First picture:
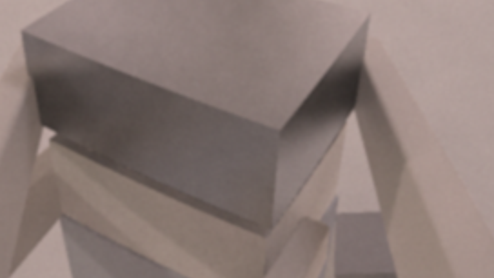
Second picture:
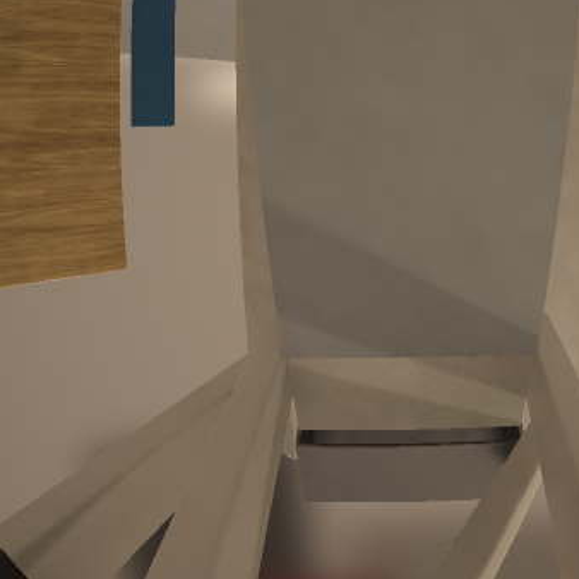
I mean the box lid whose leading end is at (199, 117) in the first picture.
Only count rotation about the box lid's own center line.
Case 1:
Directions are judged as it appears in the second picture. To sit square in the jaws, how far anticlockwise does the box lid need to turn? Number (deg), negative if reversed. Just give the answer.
-32
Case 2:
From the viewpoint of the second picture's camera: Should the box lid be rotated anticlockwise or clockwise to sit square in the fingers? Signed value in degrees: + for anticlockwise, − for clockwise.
-32
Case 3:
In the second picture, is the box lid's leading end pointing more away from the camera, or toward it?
toward
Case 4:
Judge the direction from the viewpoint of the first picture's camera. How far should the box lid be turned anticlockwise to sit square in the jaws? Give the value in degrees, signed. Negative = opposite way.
32
